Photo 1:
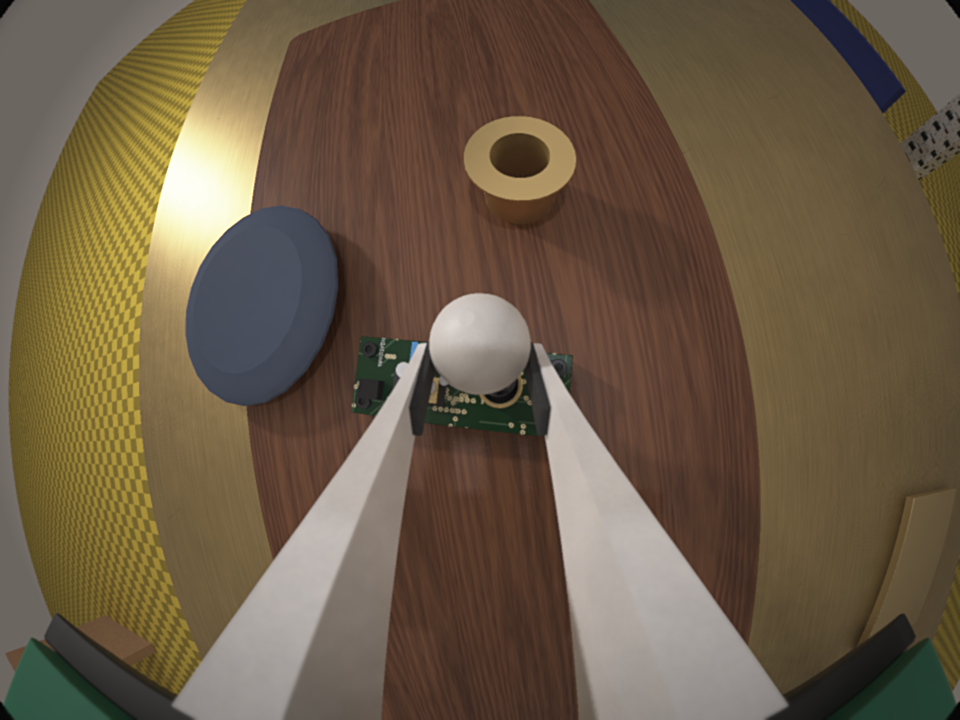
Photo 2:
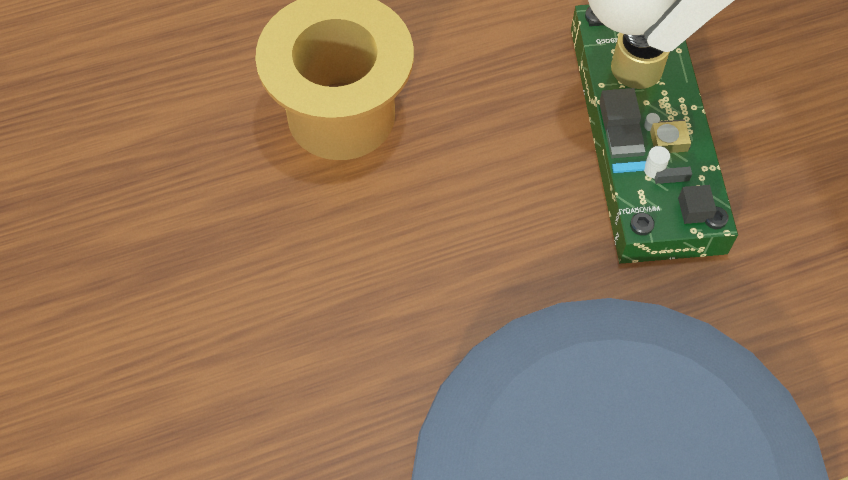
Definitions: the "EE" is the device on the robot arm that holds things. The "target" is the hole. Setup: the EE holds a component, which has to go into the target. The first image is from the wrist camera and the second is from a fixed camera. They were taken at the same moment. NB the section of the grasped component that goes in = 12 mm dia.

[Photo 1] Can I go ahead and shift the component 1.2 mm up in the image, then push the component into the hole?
Not yet. That move goes the wrong way. Tilt the component's top 8° right and 18° down in the image, pivoting on its leading end. Shift the component 1.2 mm down in the image. Then slide it straight in.
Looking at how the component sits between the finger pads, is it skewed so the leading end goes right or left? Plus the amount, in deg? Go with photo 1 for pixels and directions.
14° right
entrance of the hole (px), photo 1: (499, 385)
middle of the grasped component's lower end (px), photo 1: (499, 380)
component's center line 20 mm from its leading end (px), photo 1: (486, 355)
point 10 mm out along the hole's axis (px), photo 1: (498, 383)
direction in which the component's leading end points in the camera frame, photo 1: [0.23, 0.41, 0.88]
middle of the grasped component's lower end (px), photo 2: (644, 30)
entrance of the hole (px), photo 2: (644, 41)
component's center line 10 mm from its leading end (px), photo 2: (641, 14)
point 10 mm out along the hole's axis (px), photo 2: (651, 19)
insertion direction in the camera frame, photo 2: [-0.01, 0.48, 0.88]
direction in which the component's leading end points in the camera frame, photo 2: [0.26, 0.27, 0.93]
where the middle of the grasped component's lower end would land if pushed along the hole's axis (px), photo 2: (640, 41)
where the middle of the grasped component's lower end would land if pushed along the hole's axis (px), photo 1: (499, 381)
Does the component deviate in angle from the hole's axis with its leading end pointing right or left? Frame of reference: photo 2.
right
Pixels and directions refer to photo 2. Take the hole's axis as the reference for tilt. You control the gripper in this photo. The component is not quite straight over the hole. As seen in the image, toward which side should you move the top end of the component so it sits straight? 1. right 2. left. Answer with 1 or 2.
1
